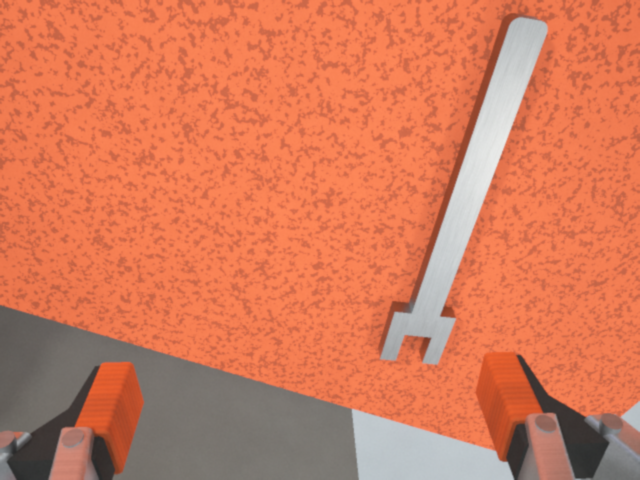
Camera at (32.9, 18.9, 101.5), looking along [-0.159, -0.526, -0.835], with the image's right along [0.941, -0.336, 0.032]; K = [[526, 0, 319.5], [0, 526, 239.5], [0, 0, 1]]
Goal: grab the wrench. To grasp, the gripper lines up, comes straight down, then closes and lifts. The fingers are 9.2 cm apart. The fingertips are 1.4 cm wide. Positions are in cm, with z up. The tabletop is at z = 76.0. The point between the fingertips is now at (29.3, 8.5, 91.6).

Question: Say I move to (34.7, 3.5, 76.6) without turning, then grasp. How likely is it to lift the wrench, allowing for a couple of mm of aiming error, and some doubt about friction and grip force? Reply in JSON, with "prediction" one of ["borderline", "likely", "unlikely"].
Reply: {"prediction": "likely"}
